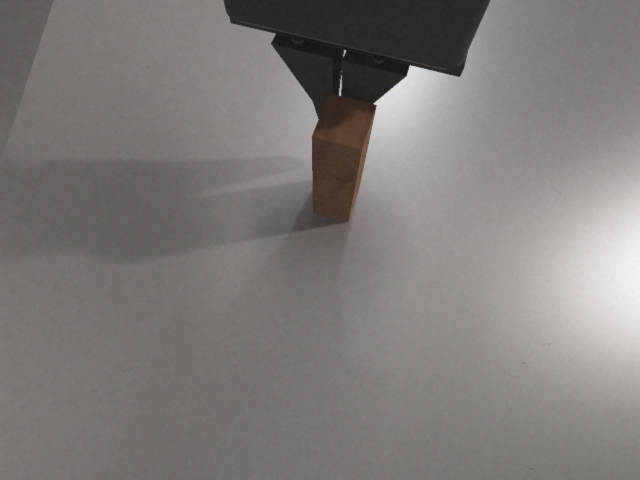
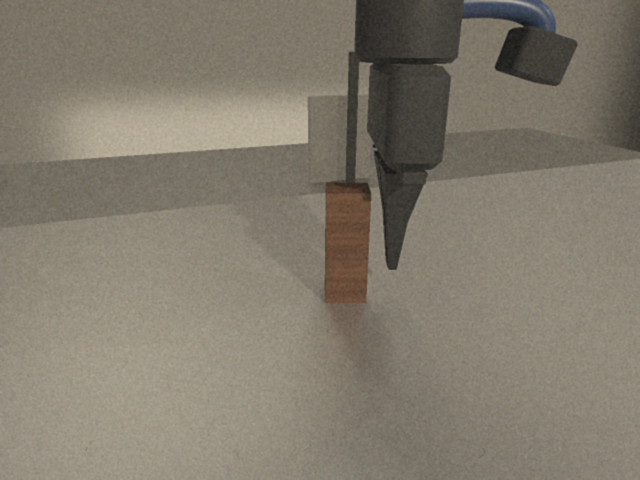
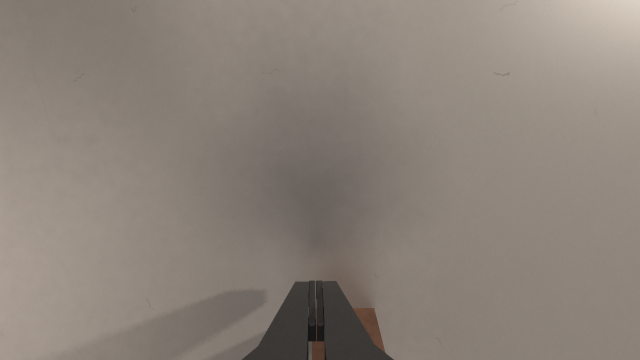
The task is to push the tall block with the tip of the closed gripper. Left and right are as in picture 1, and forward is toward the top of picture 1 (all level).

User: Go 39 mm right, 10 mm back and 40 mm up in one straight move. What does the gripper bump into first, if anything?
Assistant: Nothing
